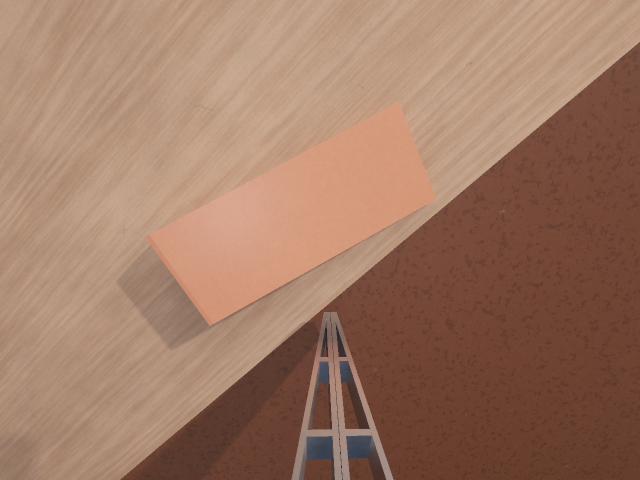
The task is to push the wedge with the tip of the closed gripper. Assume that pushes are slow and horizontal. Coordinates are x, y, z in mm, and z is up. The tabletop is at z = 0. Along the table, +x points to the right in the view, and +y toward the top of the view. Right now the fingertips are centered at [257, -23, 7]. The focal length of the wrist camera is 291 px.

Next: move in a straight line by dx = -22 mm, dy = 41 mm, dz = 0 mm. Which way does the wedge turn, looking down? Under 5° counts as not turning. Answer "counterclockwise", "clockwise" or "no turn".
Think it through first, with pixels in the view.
The push goes from [329, 321] to [283, 246].
In the view, it goes mostly up.
The center of mass is at [272, 228].
The push's line passes through the center of mass.
Pushing up, through the center of mass, slides it with almost no turn.
Answer: no turn

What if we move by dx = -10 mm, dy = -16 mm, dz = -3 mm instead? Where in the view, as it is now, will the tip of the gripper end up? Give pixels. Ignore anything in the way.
[310, 345]

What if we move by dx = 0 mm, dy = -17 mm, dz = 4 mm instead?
[329, 354]

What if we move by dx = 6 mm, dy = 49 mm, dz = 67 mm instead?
[369, 304]

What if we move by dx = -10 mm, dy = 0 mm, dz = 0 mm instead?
[311, 322]

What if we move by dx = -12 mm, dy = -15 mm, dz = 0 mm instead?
[306, 346]
